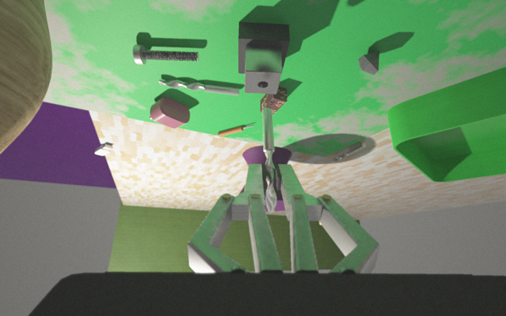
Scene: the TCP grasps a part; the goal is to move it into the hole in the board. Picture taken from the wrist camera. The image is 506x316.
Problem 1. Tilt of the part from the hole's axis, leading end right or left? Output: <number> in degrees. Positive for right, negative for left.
-2
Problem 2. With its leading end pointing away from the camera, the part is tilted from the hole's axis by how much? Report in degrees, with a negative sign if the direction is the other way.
0
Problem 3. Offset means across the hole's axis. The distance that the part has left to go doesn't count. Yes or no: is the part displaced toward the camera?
No
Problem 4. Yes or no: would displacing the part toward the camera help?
Yes
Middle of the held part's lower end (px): (267, 109)
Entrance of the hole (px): (263, 84)
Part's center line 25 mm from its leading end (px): (268, 139)
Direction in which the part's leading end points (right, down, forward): [-0.02, -0.94, 0.34]
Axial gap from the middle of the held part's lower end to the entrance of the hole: 0.016 m
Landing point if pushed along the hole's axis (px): (267, 92)
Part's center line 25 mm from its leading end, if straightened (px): (267, 139)
